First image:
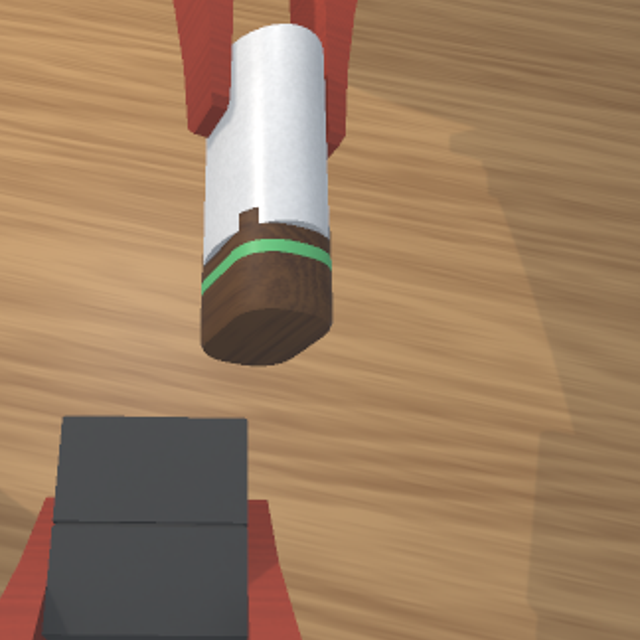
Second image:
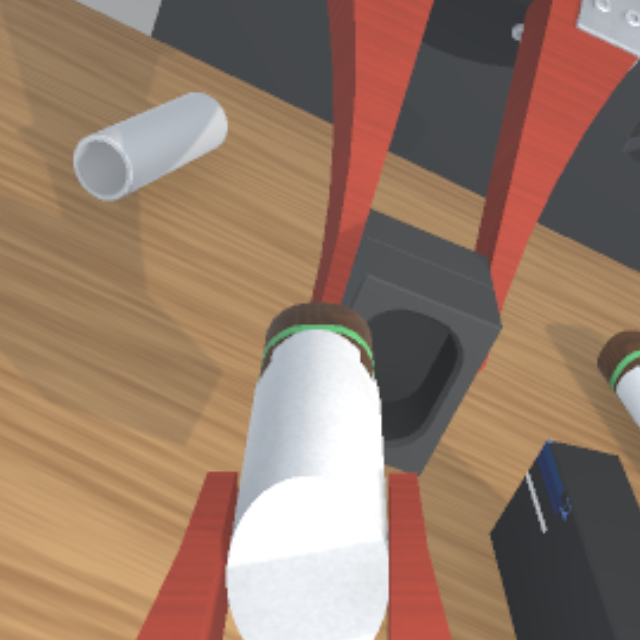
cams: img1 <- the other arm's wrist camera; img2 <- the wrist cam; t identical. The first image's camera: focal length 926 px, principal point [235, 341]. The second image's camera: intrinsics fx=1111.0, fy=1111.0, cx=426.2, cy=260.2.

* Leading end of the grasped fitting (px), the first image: [264, 339]
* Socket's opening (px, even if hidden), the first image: [160, 456]
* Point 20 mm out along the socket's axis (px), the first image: [165, 341]
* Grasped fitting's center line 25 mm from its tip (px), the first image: [264, 203]
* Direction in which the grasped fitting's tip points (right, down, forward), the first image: [-0.01, 0.92, -0.38]
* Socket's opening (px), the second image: [393, 381]
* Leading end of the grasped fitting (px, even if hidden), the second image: [319, 372]
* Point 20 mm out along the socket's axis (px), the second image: [395, 446]
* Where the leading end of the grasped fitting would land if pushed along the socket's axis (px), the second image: [324, 319]
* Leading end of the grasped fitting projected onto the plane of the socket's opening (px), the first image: [265, 443]
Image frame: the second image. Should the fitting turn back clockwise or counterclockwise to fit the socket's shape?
clockwise
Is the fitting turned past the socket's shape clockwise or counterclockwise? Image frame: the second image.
counterclockwise
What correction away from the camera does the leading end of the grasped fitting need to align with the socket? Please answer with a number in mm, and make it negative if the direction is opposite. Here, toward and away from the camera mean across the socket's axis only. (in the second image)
12.1
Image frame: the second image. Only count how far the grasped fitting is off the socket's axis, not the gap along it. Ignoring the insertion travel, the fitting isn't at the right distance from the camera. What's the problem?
It's too close to the camera.
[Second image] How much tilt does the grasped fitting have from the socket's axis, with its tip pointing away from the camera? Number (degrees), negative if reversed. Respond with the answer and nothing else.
4
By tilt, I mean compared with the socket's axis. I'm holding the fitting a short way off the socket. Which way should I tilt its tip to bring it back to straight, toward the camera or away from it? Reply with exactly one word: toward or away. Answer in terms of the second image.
toward
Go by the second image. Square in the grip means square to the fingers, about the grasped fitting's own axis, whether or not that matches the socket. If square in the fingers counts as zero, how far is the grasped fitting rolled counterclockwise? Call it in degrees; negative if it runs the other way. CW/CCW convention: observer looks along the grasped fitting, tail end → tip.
0
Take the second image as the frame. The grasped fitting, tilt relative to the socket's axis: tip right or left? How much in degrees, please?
Left, 1°
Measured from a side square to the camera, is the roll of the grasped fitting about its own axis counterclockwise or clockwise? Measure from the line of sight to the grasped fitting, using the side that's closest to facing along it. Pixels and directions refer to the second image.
Counterclockwise
